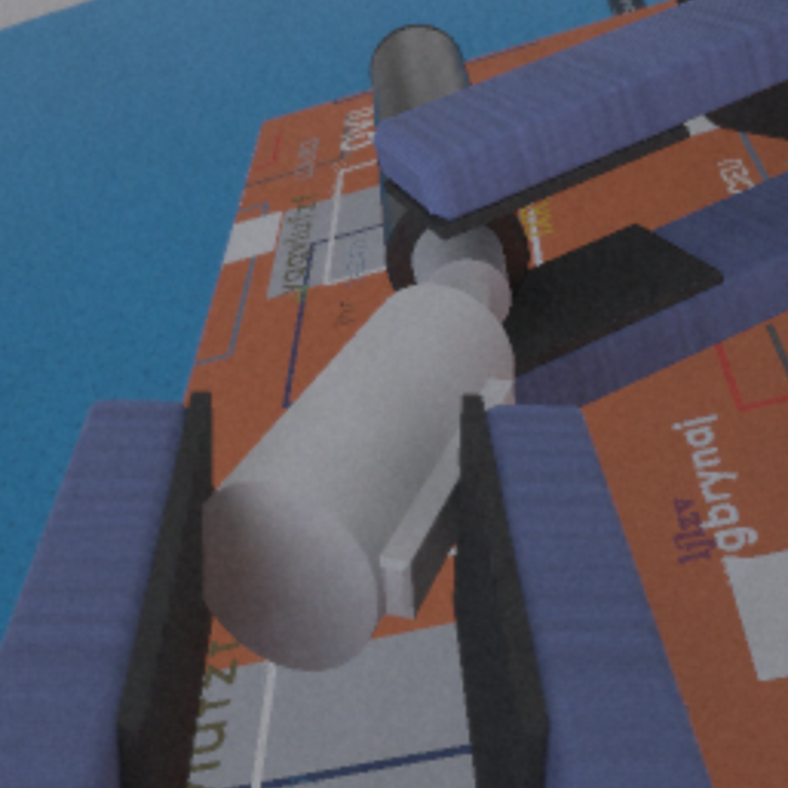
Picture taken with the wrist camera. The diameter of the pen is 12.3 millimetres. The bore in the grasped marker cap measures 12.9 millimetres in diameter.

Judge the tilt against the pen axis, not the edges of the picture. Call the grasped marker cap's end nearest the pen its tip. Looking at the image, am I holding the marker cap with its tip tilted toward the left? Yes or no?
No
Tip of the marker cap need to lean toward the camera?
Yes
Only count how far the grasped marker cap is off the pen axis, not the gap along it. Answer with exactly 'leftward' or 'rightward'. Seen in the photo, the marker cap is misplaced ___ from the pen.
leftward
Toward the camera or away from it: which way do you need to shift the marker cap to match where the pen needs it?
Away
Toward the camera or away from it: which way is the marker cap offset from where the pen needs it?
Toward
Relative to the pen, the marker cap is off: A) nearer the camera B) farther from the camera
A
